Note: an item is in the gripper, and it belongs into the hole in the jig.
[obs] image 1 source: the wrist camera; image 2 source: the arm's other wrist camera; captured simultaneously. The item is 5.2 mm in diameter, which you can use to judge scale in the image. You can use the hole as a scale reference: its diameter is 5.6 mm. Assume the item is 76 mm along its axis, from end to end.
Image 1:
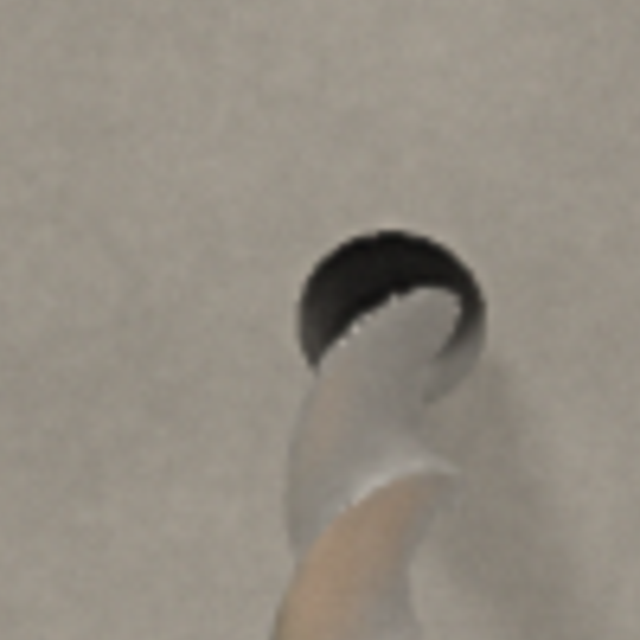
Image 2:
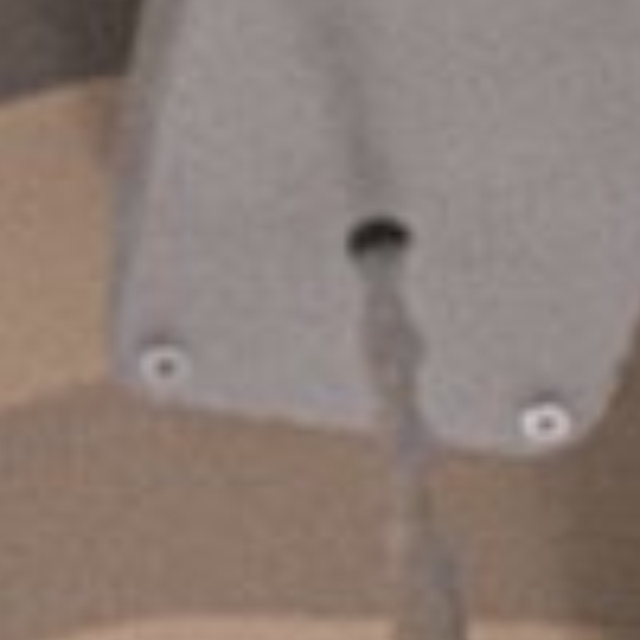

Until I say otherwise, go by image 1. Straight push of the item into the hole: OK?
Yes. It's lined up and straight, so push it straight in.
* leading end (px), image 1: x=385, y=347
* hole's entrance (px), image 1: x=391, y=322
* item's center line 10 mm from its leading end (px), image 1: x=376, y=483
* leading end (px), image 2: x=383, y=257
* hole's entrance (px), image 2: x=379, y=244
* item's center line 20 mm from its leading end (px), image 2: x=402, y=410
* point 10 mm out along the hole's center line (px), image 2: x=388, y=316
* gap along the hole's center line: 2 mm
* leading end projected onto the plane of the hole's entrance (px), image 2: x=381, y=244
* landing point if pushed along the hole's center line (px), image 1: x=387, y=324
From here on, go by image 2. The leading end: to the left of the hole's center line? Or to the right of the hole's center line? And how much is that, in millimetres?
0 mm
